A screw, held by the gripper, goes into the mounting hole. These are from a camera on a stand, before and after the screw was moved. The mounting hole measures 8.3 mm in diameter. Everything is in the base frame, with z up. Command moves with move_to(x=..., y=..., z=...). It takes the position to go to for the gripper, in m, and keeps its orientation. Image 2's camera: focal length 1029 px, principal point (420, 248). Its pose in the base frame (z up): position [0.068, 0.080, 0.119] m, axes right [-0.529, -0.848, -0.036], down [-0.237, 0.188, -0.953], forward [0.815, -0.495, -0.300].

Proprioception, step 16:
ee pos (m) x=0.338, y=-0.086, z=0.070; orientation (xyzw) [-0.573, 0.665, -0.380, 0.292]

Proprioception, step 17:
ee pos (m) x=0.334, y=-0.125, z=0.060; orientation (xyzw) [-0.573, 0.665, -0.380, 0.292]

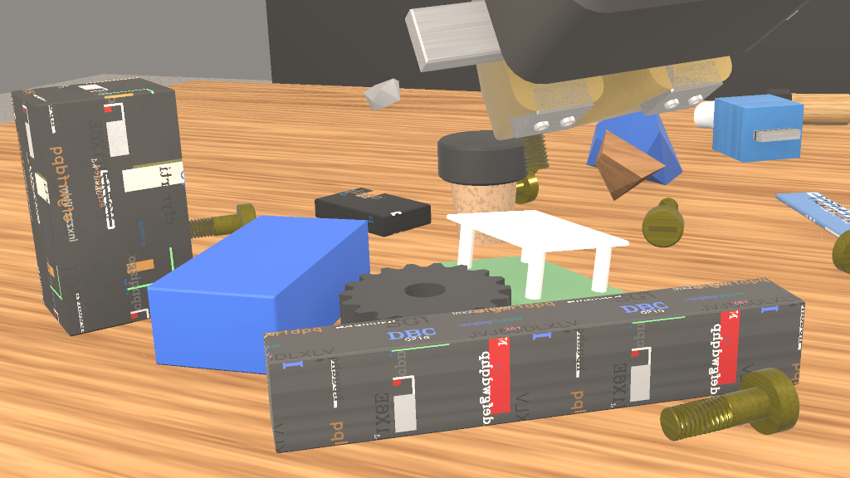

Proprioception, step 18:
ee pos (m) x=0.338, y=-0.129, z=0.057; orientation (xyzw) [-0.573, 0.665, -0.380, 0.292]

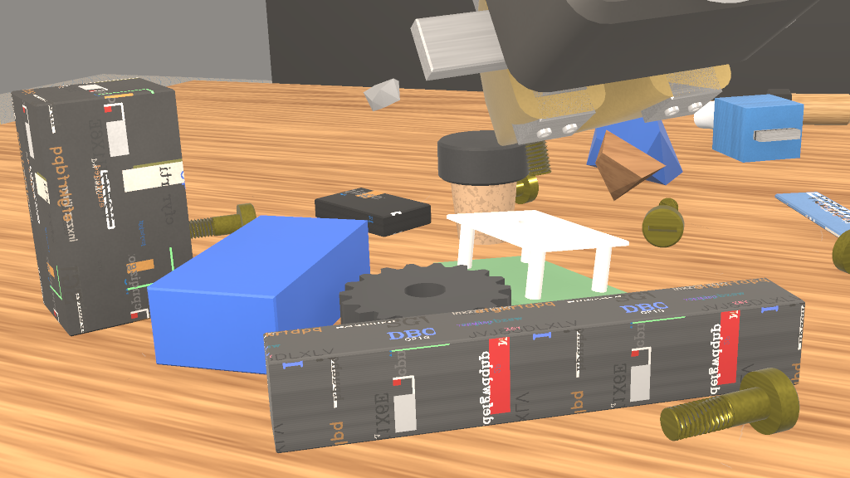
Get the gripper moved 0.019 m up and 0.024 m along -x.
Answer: move_to(x=0.314, y=-0.129, z=0.076)
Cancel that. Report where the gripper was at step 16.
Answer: x=0.338, y=-0.086, z=0.070
